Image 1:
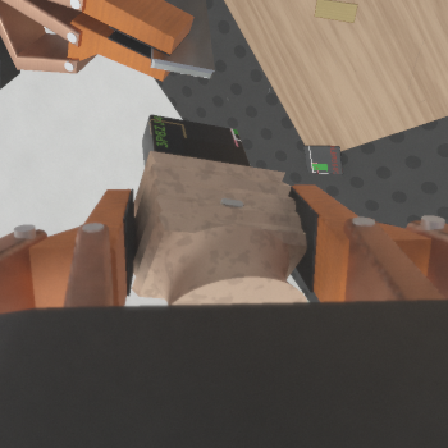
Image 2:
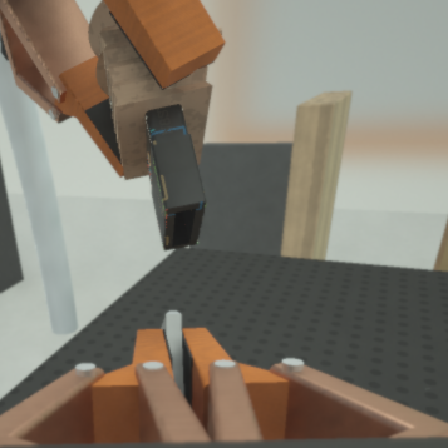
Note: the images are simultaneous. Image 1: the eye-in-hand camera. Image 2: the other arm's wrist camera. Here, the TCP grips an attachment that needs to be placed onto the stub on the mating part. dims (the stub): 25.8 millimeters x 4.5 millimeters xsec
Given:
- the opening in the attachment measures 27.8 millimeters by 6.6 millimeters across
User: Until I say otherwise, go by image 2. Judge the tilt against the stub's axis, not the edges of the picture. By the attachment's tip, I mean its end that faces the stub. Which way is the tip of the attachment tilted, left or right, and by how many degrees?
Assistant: Right, 10 degrees
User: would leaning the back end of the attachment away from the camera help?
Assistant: no
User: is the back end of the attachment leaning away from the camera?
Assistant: yes
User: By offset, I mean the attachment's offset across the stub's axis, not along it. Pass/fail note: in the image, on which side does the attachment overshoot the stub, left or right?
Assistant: Right
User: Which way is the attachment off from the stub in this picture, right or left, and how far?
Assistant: Right, 5.3 mm
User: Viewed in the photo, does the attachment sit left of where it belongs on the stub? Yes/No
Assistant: No
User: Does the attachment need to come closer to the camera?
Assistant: Yes.
